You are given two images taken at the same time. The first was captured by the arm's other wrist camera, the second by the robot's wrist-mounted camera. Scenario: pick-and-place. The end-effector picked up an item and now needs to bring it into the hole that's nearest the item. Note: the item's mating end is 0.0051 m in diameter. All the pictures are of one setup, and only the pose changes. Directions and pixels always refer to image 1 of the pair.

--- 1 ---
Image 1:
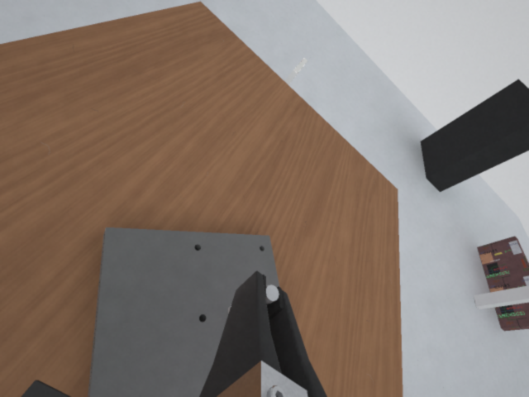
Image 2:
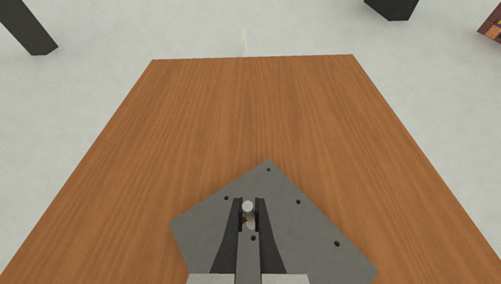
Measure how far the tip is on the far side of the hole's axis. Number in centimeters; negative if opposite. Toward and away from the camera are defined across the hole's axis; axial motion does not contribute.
-0.1
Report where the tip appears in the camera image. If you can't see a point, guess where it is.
(231, 310)
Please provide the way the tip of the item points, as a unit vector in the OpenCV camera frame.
[-0.52, 0.48, 0.71]

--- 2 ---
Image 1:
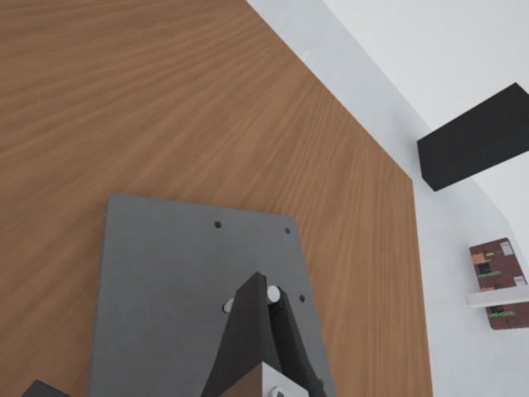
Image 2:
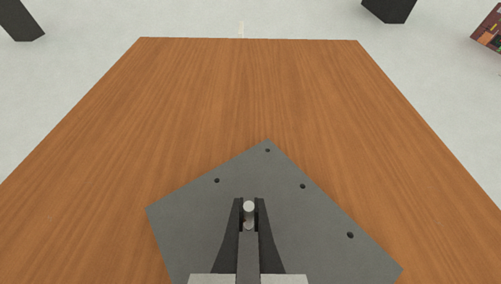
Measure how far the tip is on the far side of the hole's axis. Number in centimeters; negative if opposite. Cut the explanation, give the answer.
0.0
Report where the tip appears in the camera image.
(227, 307)
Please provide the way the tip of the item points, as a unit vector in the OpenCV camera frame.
[-0.58, 0.43, 0.69]

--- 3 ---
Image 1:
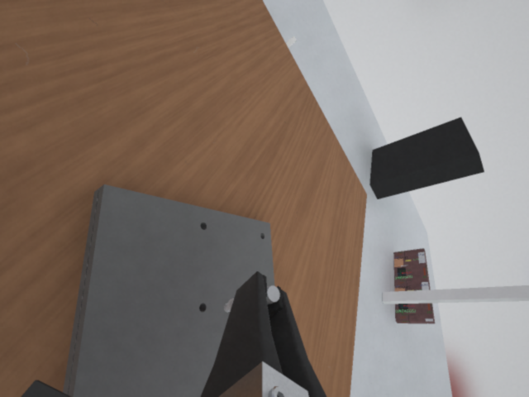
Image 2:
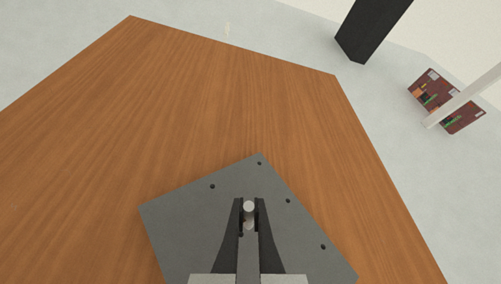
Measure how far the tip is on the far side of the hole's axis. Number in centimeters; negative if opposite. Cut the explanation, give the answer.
0.2
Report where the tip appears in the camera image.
(227, 307)
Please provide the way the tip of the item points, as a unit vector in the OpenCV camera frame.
[-0.58, 0.43, 0.69]
